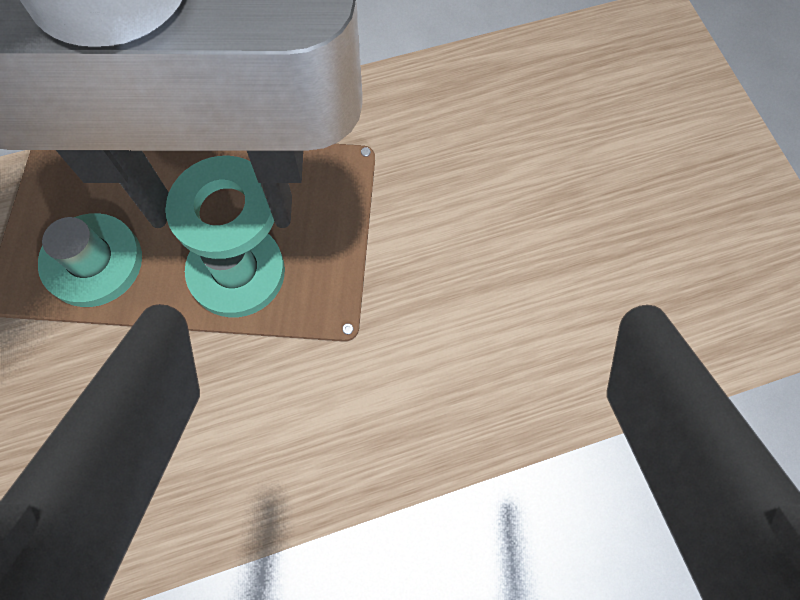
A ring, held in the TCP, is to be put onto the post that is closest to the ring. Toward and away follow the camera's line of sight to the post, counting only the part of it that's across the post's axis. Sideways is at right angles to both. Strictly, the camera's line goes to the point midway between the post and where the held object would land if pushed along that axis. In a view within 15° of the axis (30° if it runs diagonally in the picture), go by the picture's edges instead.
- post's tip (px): [222, 248]
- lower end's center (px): [224, 210]
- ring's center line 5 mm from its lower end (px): [221, 205]
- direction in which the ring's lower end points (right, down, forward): [0.04, 0.34, 0.94]
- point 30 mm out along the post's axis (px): [205, 220]
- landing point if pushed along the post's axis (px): [230, 220]

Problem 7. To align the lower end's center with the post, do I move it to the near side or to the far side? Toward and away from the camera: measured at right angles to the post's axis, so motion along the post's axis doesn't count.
near side

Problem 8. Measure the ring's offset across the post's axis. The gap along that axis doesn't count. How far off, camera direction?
11.8 mm too far from the camera.

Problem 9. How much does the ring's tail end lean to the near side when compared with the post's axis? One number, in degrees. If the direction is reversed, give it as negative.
-2

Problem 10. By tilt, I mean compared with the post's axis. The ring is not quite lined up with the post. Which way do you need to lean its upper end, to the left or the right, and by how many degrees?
To the right, 2°

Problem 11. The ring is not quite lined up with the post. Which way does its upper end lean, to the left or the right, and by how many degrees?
To the left, 2°
